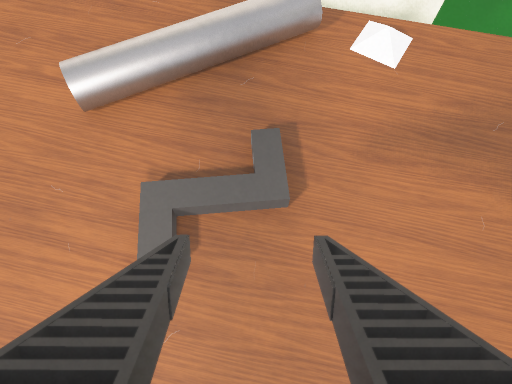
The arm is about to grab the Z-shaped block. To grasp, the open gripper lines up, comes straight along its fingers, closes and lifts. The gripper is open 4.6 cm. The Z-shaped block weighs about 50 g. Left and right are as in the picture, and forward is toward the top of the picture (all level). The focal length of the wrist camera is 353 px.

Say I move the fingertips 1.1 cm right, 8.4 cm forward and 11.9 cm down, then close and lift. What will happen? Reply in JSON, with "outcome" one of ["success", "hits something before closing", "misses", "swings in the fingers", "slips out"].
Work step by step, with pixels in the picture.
Open fingertips: (236, 185) and (295, 186)
Their height above the table: -1.4 cm
Way in: a finger hits the Z-shaped block at (226, 203).
Answer: {"outcome": "hits something before closing"}

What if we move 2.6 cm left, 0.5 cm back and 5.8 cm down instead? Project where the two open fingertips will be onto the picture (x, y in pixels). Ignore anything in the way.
(155, 289) and (244, 289)

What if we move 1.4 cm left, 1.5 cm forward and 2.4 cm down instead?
(171, 232) and (272, 232)

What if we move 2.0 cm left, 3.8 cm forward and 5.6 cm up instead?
(95, 55) and (262, 57)

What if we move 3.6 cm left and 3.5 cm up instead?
(43, 212) and (205, 213)
